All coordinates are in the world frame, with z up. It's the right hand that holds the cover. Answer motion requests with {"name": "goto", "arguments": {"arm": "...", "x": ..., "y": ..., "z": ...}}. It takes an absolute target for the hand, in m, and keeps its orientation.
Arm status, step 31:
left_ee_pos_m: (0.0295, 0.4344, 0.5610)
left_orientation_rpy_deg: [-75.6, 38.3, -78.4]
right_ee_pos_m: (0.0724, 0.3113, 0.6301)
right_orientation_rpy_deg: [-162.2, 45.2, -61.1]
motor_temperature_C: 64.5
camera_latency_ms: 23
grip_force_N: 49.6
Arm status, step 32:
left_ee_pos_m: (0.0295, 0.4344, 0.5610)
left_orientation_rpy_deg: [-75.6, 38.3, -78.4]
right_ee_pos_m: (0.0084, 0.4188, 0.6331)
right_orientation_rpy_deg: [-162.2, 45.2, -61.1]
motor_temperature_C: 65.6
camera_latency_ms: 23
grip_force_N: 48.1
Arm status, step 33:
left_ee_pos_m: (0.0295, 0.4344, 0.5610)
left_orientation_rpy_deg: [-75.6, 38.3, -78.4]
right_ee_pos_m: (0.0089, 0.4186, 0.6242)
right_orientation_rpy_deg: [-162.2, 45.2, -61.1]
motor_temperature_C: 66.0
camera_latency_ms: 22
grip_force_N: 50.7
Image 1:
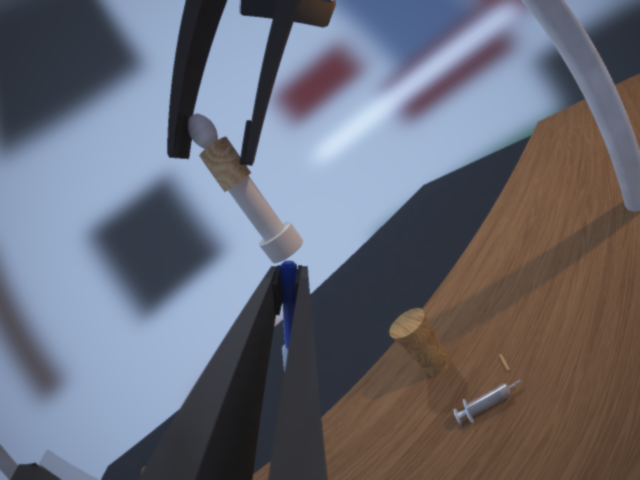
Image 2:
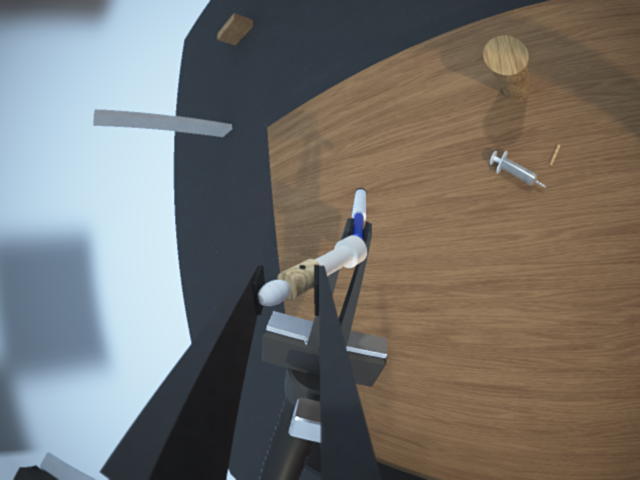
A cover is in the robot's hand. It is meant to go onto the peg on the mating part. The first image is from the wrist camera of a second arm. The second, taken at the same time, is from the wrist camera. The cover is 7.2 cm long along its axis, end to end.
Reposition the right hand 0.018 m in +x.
{"name": "goto", "arguments": {"arm": "right", "x": 0.0269, "y": 0.4186, "z": 0.6242}}
